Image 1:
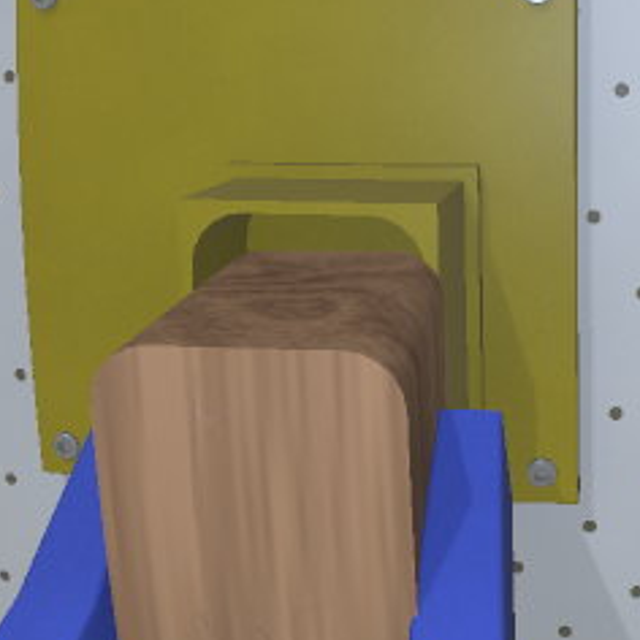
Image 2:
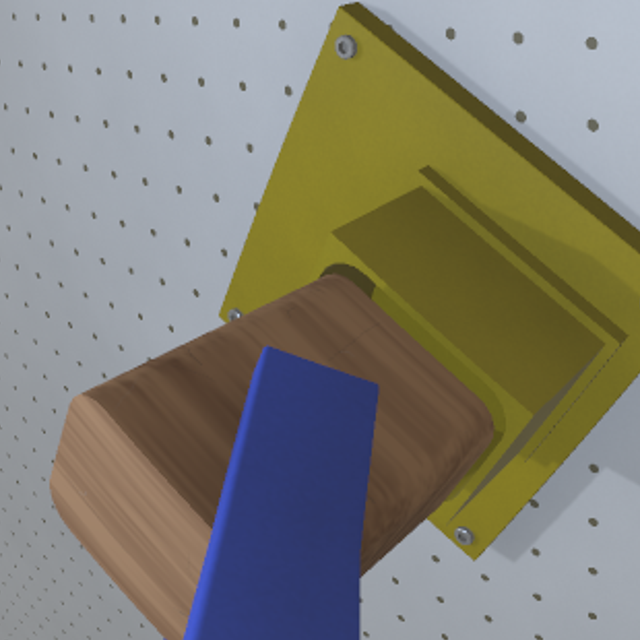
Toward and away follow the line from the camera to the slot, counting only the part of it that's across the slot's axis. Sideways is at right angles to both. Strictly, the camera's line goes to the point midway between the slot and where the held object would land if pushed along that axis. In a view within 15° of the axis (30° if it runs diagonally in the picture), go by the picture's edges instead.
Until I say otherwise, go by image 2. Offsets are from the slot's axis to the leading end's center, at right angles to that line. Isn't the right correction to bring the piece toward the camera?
No

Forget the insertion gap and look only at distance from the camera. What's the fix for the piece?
Move it away from the camera.

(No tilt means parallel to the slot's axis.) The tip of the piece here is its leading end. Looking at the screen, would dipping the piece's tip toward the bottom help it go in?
No

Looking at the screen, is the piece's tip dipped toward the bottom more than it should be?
Yes

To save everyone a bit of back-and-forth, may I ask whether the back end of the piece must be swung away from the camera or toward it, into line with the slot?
Away

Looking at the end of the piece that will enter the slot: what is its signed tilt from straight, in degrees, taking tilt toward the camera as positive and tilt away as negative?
-4.9°

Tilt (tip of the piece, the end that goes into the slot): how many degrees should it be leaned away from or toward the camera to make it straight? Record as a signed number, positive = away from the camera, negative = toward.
-4.9°
